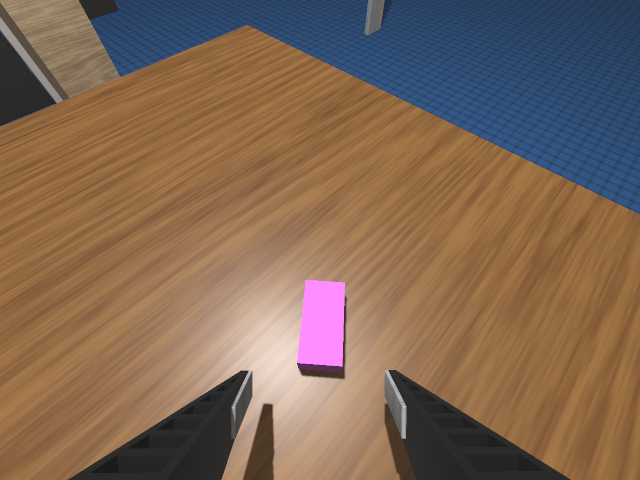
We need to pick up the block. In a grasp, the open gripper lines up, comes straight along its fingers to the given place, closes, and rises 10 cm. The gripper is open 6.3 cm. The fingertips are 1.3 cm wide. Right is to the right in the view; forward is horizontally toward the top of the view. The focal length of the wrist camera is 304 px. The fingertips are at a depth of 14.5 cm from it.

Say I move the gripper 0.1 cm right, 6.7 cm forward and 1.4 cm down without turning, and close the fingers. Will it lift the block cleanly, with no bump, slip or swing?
No.

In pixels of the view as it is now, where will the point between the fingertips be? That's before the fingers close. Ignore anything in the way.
[320, 271]
